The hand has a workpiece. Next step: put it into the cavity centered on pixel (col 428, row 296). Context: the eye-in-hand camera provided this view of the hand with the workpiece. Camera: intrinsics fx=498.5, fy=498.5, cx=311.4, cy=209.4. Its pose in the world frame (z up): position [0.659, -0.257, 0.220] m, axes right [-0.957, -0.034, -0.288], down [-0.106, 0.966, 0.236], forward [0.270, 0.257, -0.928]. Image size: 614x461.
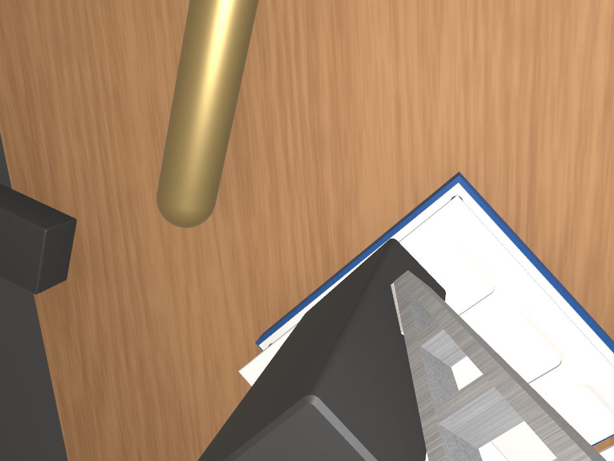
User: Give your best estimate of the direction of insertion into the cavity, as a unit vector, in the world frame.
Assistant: [0.00, 0.00, -1.00]
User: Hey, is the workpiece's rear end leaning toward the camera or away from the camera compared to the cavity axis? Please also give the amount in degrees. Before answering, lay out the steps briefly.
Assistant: If it were straight, the workpiece would be seen about 26° from end-on
It's seen about 26° from end-on
Its rear end leans 26 - 26 = 0°
Answer: 0°
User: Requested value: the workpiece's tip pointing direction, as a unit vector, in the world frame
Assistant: [-0.01, 0.01, -1.00]
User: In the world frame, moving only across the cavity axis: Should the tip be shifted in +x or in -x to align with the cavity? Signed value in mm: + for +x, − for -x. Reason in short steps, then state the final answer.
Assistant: Move right ≈ 17.4 mm, along [-0.98, 0.18, 0.00]
Move away from the camera ≈ 10.0 mm, along [0.18, 0.98, 0.00]
x: 17.4 × -0.98 + 10.0 × 0.18 = -15.3 mm
Answer: -15.3
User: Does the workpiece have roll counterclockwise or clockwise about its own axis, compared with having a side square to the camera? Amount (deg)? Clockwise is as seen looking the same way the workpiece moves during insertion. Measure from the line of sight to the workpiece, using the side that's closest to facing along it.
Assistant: clockwise, 23°
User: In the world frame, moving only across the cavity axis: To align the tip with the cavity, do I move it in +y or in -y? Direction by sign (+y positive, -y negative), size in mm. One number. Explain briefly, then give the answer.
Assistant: Move right ≈ 17.4 mm, along [-0.98, 0.18, 0.00]
Move away from the camera ≈ 10.0 mm, along [0.18, 0.98, 0.00]
y: 17.4 × 0.18 + 10.0 × 0.98 = 12.9 mm
Answer: 12.9
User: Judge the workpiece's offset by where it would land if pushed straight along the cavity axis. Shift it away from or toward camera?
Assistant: Away
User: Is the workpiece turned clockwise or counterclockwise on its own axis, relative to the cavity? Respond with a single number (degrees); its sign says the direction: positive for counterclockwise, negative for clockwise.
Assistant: 2
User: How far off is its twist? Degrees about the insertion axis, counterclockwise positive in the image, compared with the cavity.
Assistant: +2
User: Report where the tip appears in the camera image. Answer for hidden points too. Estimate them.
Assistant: (372, 304)
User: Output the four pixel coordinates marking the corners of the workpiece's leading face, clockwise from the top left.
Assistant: (306, 315), (393, 239), (444, 292), (352, 363)
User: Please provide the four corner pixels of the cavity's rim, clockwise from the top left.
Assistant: (364, 303), (450, 237), (498, 289), (408, 351)
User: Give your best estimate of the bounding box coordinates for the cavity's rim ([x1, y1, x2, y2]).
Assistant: [364, 237, 498, 351]
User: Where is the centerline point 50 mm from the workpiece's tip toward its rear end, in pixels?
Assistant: (329, 398)
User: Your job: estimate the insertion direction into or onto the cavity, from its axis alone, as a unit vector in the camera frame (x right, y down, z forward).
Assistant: [0.29, -0.24, 0.93]
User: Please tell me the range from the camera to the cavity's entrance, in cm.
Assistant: 20.0 cm
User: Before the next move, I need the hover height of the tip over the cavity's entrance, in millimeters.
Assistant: 41.7 mm
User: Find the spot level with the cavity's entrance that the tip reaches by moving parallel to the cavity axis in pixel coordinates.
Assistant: (391, 259)
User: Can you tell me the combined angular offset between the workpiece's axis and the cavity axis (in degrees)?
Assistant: 1°
